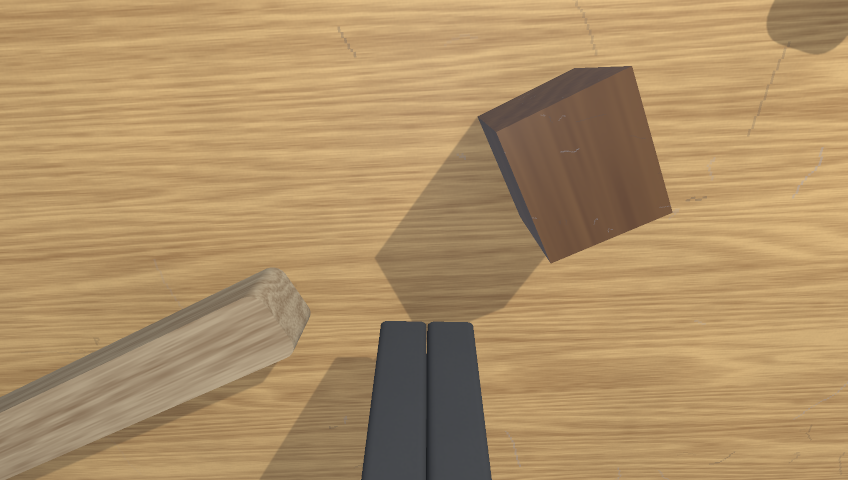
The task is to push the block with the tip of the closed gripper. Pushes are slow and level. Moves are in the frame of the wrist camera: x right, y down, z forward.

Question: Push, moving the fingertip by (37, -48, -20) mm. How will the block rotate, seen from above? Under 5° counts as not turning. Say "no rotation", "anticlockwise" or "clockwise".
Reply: anticlockwise
